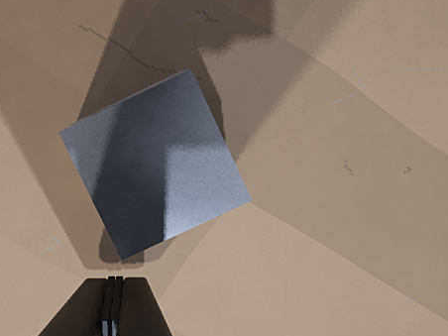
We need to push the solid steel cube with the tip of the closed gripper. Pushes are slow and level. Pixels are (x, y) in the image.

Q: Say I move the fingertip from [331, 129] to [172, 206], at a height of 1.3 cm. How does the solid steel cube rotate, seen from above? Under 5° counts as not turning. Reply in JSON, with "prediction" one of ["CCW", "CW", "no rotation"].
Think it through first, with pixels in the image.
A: In the image, it goes mostly left.
The center of mass is at [154, 156].
The push's line passes below the center of mass.
Pushing left, below the center of mass, turns it clockwise.
Answer: {"prediction": "CW"}
